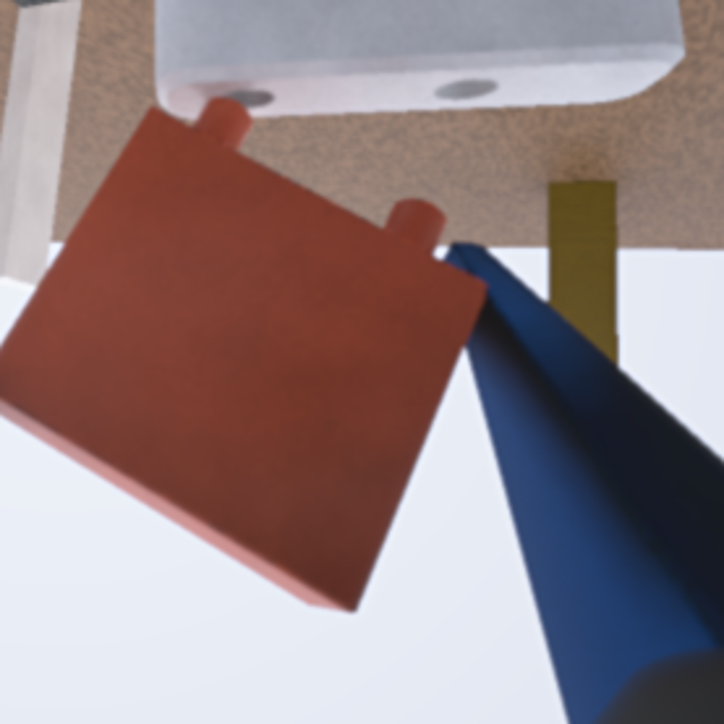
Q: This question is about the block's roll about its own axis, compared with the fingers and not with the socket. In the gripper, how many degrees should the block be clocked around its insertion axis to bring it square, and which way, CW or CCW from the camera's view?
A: 4° CCW
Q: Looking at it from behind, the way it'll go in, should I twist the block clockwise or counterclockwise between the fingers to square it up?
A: counterclockwise
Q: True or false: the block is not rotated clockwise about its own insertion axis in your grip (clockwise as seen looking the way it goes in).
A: False
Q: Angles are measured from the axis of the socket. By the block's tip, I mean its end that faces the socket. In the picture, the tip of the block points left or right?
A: right
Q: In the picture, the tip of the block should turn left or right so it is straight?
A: left
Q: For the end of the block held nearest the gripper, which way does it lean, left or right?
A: left
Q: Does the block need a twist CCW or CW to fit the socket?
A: It needs a 10° twist CCW.
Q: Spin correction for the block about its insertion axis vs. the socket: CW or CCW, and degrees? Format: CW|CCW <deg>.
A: CCW 10
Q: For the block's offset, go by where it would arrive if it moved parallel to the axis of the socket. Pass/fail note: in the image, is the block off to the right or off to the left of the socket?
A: Off to the left
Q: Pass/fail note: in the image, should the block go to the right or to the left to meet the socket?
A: To the right
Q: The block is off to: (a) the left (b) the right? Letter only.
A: a
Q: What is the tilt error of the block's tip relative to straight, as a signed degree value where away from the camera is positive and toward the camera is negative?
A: +21°
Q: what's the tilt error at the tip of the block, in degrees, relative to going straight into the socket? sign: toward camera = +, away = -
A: -21°
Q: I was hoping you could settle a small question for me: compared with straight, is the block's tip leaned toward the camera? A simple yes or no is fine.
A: No
